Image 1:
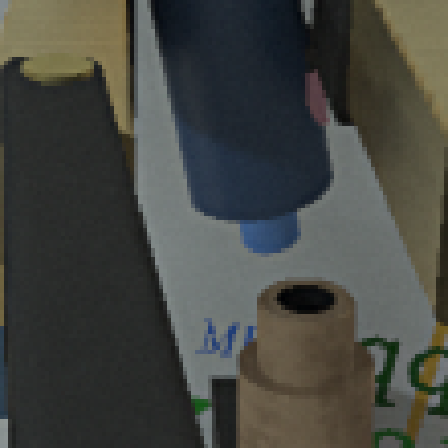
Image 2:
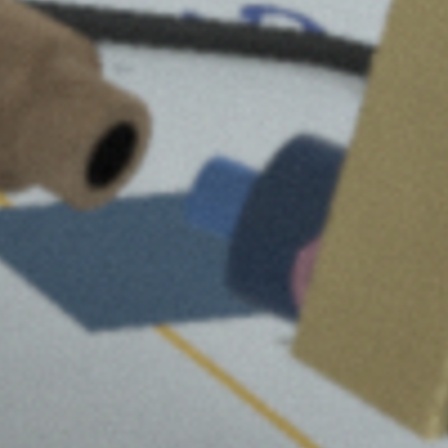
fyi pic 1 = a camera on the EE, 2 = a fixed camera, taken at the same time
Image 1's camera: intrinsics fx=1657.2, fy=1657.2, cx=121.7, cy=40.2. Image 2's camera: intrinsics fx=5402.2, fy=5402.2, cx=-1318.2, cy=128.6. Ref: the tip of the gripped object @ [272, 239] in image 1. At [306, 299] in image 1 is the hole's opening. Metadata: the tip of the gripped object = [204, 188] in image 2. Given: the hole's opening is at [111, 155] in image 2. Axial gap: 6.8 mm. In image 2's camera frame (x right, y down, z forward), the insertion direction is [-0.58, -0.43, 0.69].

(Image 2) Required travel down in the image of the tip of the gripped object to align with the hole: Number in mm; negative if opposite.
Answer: +1.4
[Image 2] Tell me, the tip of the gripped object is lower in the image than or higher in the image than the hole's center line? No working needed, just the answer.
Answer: Higher
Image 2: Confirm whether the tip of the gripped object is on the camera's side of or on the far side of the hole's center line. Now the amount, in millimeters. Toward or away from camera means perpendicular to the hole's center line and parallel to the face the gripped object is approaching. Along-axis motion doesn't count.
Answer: Far side, 3.2 mm
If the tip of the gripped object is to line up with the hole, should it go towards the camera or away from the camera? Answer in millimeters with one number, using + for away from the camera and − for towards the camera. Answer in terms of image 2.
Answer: -3.2
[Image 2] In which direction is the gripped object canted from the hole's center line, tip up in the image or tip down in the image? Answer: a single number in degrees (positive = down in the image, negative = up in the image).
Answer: +7
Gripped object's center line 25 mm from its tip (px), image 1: [227, 14]
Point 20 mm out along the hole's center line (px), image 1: [307, 118]
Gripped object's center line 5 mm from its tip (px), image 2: [261, 211]
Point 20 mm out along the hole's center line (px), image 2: [310, 268]
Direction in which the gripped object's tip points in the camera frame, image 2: [-0.72, -0.36, 0.60]
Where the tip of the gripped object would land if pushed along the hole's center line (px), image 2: [138, 151]
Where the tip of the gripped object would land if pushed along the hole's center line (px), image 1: [272, 299]
